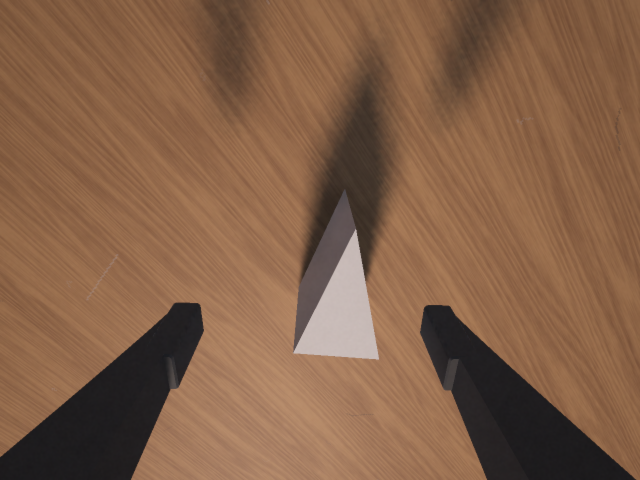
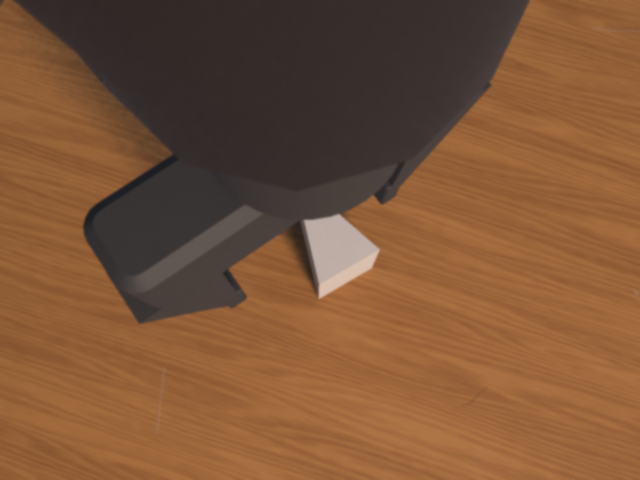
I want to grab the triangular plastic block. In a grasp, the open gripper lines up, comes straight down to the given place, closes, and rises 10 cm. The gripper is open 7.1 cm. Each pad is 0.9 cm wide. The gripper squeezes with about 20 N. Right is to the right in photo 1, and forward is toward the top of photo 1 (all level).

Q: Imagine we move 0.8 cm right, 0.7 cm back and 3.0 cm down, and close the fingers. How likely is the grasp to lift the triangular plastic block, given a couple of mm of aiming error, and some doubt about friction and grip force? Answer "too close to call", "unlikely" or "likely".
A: likely

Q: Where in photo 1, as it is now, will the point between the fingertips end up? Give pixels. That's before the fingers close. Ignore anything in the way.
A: [334, 288]

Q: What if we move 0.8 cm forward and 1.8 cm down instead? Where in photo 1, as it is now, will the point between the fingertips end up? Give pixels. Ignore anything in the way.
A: [312, 270]

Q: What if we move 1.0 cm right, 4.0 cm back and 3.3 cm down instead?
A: [336, 347]

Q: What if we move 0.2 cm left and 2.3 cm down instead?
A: [308, 283]

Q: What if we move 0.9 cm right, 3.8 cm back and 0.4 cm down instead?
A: [336, 395]

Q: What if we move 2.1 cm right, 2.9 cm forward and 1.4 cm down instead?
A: [376, 218]

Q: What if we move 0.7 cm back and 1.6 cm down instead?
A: [313, 308]

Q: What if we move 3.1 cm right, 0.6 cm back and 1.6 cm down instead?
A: [397, 305]

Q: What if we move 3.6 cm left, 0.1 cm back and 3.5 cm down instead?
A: [227, 271]
